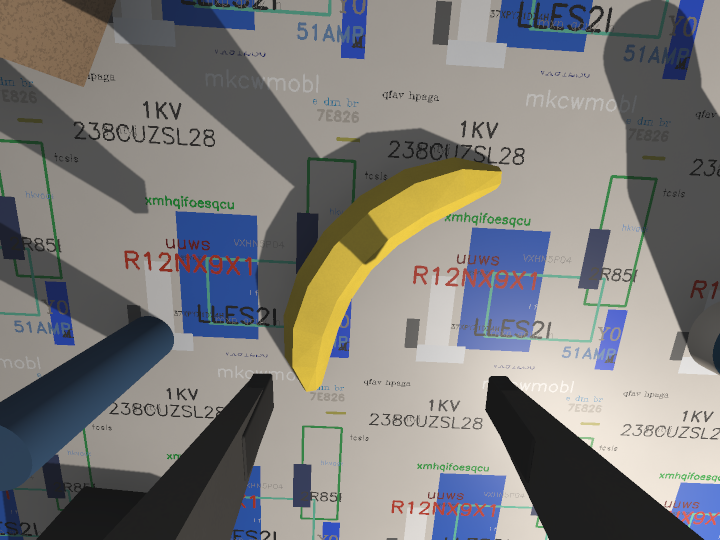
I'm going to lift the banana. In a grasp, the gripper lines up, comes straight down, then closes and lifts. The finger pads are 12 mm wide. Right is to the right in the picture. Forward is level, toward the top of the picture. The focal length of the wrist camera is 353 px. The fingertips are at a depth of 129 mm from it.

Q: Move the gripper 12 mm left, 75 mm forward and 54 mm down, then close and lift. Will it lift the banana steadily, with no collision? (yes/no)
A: no

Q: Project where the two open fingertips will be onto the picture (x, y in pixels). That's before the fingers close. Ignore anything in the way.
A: (265, 181) and (432, 184)

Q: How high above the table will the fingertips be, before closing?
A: 20 mm

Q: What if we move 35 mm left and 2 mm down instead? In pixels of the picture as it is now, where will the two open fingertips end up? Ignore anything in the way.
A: (180, 388) and (391, 391)

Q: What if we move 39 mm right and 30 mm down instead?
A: (375, 352) and (548, 354)

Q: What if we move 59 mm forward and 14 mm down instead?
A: (273, 223) and (486, 227)

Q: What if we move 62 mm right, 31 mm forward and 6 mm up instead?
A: (454, 316) and (688, 319)
